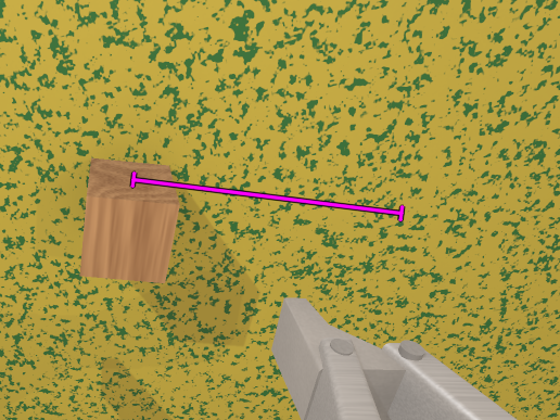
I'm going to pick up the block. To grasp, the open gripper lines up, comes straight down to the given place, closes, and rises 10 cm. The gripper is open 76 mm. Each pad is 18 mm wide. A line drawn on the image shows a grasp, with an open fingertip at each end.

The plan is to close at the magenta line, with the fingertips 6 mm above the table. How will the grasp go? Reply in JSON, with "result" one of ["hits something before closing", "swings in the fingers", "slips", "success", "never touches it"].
{"result": "hits something before closing"}
